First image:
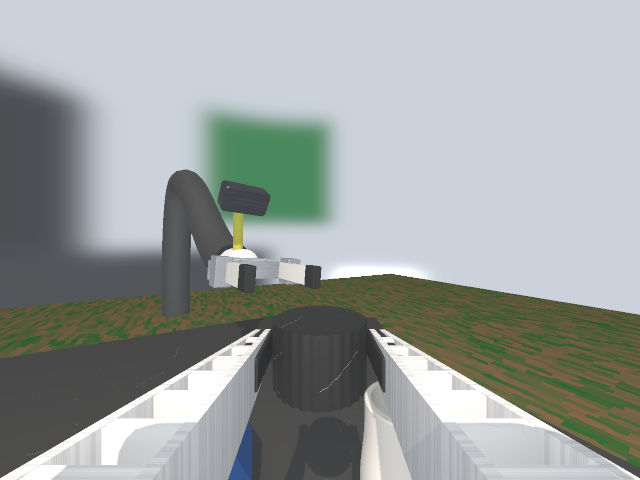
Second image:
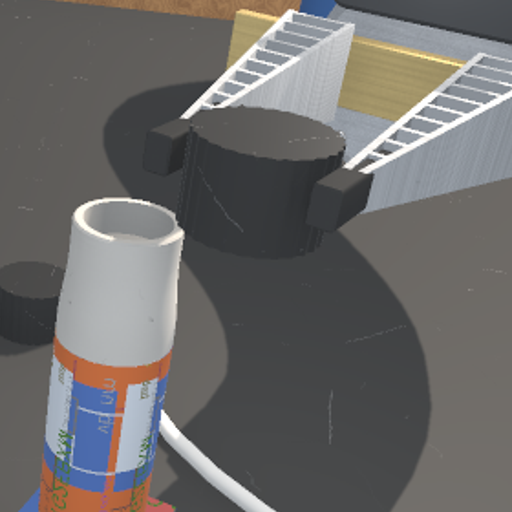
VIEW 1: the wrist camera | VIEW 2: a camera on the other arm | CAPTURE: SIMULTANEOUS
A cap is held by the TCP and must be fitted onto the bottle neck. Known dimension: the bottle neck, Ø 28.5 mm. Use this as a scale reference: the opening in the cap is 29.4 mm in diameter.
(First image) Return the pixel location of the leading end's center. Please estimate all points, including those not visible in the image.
x=319, y=379

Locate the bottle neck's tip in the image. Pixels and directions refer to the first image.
x=402, y=399

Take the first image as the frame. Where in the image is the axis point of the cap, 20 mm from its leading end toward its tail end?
x=319, y=326

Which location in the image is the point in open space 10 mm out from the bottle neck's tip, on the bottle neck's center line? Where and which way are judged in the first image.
x=402, y=373

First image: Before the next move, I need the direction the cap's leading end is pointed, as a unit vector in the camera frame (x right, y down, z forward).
[0.00, 1.00, 0.00]

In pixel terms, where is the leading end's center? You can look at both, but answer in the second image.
x=248, y=226

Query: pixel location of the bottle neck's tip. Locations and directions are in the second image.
x=128, y=220

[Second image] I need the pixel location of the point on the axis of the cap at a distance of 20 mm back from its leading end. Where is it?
x=264, y=144

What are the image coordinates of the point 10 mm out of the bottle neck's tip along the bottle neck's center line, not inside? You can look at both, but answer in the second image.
x=133, y=183

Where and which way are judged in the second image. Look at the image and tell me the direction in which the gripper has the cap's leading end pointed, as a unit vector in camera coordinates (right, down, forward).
[-0.07, 0.86, 0.51]

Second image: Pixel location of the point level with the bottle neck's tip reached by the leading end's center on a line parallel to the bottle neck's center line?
x=242, y=258

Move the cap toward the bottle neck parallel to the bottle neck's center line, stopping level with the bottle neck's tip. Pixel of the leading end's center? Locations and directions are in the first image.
x=319, y=402

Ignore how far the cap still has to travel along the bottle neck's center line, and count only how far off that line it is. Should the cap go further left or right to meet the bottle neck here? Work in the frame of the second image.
left

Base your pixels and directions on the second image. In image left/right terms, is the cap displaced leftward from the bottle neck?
No

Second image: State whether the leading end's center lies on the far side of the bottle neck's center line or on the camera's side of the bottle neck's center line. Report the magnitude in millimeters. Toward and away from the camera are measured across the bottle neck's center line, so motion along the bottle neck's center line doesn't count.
Camera's side, 13 mm

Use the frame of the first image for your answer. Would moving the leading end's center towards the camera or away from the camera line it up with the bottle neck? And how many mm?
Away, 7 mm

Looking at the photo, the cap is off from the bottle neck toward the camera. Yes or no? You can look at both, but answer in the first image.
Yes
